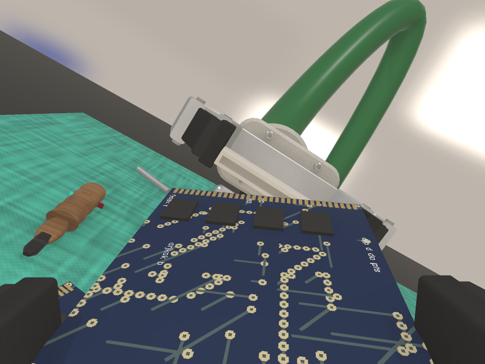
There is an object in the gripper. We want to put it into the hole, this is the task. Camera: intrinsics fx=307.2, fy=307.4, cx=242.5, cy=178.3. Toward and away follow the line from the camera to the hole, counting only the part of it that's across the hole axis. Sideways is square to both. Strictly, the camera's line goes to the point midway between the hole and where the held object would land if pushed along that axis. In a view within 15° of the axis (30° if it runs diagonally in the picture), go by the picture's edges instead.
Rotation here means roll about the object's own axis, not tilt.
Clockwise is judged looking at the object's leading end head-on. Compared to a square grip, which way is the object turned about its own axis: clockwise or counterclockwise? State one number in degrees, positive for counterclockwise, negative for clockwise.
+2

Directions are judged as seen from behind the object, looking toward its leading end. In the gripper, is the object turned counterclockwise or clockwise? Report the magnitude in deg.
2 deg clockwise

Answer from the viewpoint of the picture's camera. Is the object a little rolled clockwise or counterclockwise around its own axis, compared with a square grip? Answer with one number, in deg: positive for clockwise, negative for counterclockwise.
+2

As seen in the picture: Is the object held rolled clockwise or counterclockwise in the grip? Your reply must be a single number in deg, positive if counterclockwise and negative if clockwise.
-2
